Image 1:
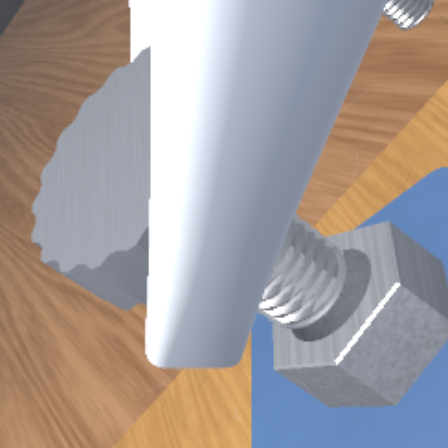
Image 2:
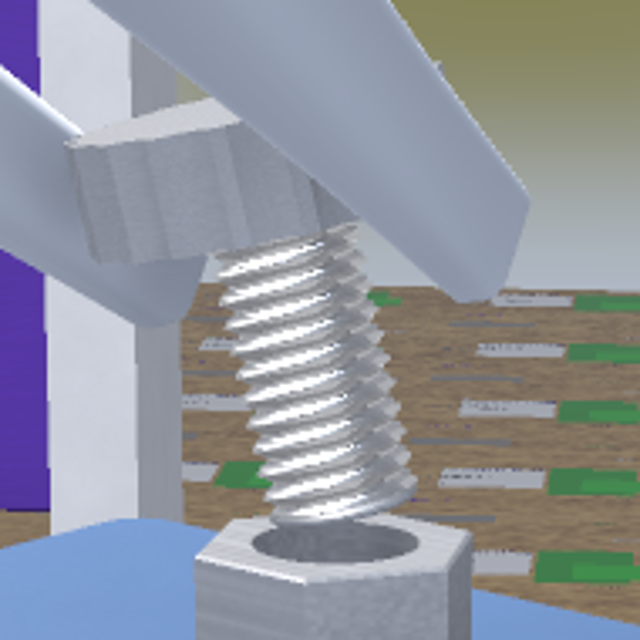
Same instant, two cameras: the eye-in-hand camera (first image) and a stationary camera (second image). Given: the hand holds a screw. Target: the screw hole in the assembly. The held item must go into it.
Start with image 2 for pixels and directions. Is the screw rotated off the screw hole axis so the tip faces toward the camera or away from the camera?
Toward
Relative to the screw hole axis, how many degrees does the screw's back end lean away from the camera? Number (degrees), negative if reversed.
2
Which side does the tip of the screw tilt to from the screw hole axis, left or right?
Right
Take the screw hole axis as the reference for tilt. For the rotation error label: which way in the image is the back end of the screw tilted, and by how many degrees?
Left, 12°
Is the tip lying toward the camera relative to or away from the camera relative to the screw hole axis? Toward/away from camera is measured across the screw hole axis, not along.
Away
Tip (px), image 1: (308, 286)
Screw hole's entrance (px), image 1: (328, 294)
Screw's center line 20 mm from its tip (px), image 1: (225, 226)
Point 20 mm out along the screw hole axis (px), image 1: (235, 227)
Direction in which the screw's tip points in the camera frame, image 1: [0.74, 0.49, 0.46]
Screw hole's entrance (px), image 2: (335, 542)
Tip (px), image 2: (344, 508)
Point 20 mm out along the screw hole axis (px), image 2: (335, 349)
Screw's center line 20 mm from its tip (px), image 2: (301, 318)
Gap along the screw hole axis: 3.4 mm
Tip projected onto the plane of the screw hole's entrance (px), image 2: (344, 540)
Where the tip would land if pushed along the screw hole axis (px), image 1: (323, 297)
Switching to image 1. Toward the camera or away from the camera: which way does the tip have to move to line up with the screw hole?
Toward
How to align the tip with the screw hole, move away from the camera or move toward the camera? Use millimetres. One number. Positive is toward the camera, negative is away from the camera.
0.8
